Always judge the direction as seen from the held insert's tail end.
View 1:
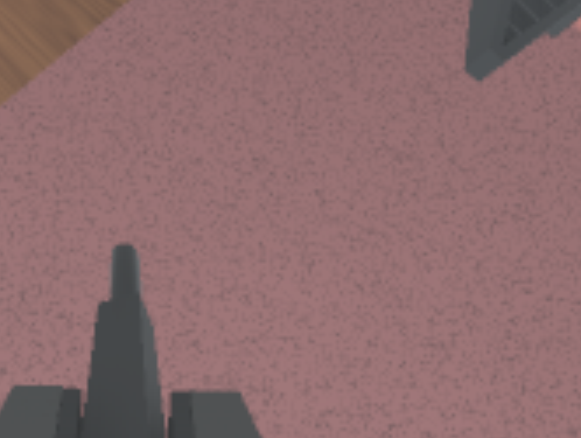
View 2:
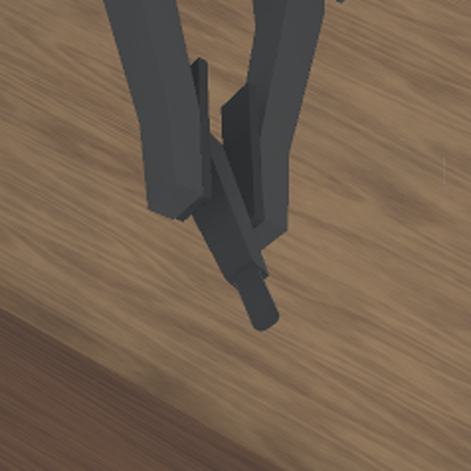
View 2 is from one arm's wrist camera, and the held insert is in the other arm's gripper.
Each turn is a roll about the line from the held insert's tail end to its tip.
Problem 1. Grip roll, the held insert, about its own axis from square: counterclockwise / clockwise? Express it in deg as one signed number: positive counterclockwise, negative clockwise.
19
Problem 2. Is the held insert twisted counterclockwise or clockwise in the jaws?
counterclockwise
